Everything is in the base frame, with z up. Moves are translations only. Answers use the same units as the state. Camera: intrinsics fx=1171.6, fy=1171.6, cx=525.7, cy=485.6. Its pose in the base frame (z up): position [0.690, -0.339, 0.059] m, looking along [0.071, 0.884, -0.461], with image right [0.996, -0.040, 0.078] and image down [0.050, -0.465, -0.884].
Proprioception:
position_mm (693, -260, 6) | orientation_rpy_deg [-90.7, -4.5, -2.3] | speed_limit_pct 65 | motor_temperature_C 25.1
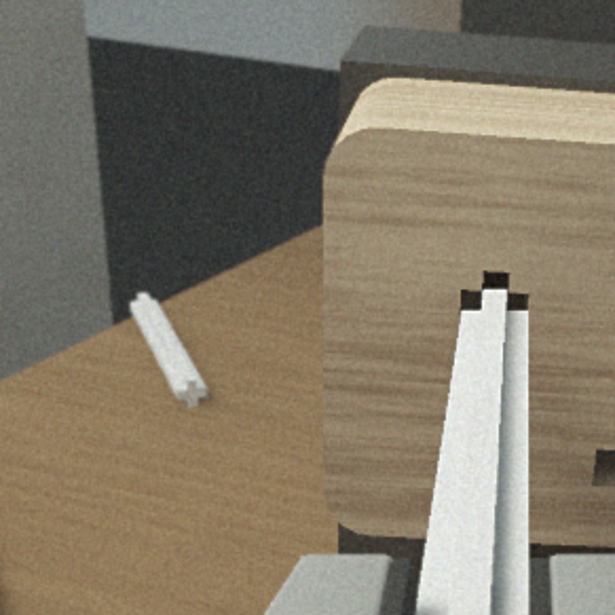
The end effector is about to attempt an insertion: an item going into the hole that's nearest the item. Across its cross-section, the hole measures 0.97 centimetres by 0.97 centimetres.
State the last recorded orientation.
[-90.7, -4.5, -2.3]
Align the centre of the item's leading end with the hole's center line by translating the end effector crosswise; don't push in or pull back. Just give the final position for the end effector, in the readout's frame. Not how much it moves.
(693, -260, 6)
